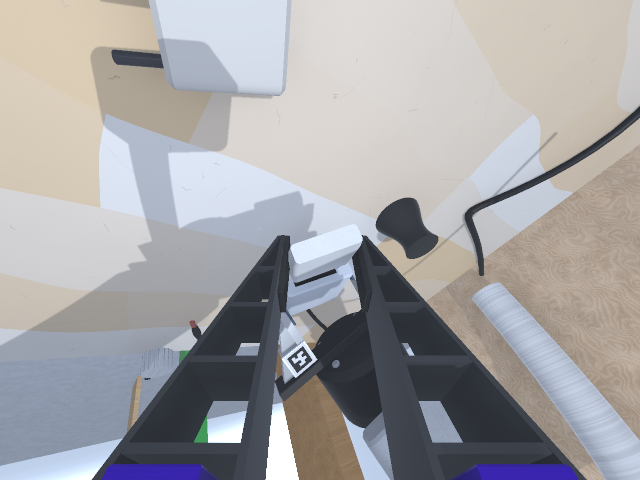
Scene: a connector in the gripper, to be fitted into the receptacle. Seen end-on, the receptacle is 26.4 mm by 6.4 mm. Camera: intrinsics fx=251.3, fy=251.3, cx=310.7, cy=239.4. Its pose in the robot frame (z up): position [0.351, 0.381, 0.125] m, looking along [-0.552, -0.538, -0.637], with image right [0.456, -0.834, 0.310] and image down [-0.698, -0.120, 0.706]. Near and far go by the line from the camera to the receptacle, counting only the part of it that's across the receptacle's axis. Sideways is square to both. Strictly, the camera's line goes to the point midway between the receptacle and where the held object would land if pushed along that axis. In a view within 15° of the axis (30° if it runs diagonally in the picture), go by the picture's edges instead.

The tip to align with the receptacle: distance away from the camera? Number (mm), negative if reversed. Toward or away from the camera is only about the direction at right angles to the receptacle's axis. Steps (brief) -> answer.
Tip at [316, 269], receptacle at [314, 274]
Gap along the axis ≈ 7.4 mm
Pushed straight in, it lands at [314, 275]
Its miss has a component of 0.1 px nearer to the camera
Scale that way ≈ 1.58 px/mm
Offset = 0.1 / 1.58 = 0.1 mm
Final answer: 0.1
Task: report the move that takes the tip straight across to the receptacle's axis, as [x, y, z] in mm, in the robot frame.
[0.0, 0.1, -0.1]
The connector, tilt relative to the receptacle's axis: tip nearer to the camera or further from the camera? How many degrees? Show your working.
Tip at [316, 269]
30 mm back along its center line: [323, 253]
If it were straight, that would be at [327, 243]
The difference has a component of 10.3 px nearer to the camera
At about 1.91 px/mm, that's 10.3 / 1.91 = 5.4 mm
Its tail end leans asin(5.4 / 30) = 10° that way, so its tip points further from the camera
Final answer: 10 deg further
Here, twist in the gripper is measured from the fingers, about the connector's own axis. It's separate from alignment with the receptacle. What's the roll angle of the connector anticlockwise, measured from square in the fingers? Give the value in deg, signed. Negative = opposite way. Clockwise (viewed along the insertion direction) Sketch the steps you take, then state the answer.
Across its tip, its midline runs from [294, 278] to [338, 262]
Square in the fingers, that would run from [293, 269] to [340, 270]
So it's rolled about 22° anticlockwise
Final answer: 22
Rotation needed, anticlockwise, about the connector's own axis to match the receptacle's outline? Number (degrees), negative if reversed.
0
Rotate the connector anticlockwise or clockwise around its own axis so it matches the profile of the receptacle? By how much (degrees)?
0 deg
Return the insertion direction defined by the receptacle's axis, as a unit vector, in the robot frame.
[-0.89, -0.40, -0.23]
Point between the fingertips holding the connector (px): [321, 245]
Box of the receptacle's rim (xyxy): [291, 263, 337, 287]
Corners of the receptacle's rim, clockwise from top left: [291, 277], [332, 263], [337, 272], [295, 287]
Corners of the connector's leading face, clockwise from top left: [292, 273], [336, 257], [340, 266], [296, 283]
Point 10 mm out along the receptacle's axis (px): [317, 267]
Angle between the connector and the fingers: 60 deg
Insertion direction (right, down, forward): [-0.14, 0.51, 0.85]
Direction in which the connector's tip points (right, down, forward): [-0.08, 0.36, 0.93]
